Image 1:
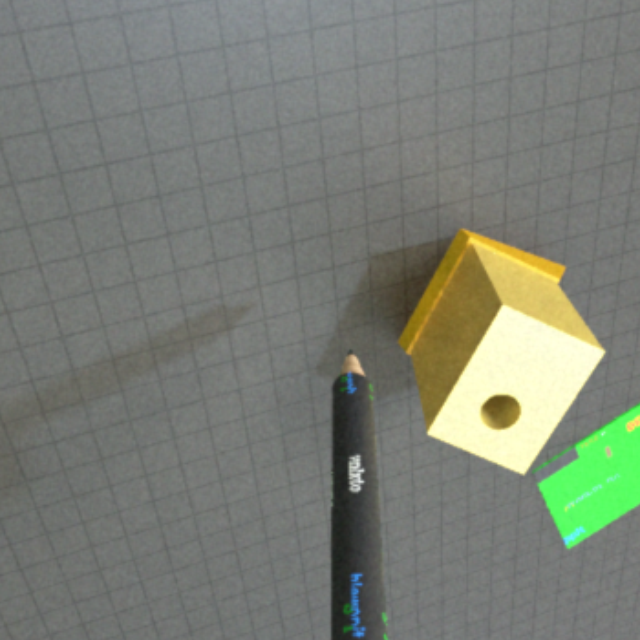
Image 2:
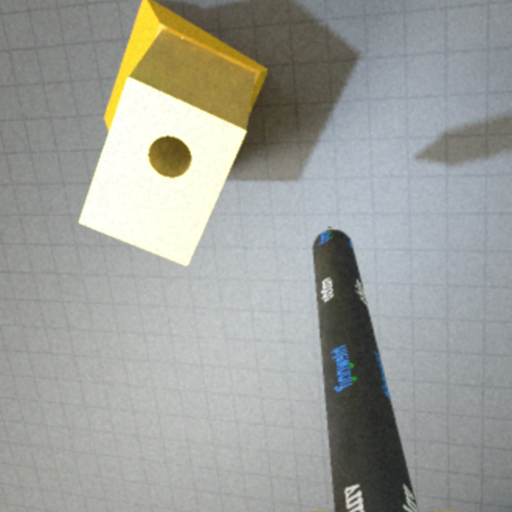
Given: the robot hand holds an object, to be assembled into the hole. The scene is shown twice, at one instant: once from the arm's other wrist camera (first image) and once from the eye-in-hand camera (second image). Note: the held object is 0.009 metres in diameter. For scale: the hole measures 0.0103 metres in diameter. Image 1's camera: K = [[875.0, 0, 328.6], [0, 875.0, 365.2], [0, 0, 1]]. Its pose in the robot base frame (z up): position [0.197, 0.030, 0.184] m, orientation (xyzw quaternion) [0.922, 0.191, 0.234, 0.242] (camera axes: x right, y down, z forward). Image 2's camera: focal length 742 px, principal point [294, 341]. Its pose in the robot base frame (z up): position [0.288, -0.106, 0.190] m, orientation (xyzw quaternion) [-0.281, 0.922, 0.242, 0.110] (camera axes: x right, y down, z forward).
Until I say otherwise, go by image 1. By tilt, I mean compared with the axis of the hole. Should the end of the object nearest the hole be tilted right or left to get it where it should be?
left
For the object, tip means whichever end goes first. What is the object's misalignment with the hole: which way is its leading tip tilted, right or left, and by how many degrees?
Right, 2 degrees
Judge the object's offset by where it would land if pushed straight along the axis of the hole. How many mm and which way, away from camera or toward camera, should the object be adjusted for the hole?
26 mm away from the camera.
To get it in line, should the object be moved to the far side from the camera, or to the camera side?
To the far side from the camera, 26 mm.
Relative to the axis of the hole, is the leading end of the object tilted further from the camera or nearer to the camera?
nearer
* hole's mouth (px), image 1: [500, 412]
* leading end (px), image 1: [350, 350]
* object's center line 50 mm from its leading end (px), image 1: [355, 492]
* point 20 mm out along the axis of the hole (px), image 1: [516, 453]
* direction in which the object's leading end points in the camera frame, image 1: [0.00, -0.55, 0.83]
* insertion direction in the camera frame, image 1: [0.00, -0.42, 0.91]
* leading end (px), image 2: [329, 228]
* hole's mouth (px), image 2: [170, 157]
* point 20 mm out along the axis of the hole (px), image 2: [156, 190]
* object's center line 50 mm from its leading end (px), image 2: [342, 307]
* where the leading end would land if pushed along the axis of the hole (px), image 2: [329, 225]
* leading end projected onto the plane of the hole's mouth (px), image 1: [350, 348]
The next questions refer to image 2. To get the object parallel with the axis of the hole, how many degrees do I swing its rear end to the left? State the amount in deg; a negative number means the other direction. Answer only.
-1
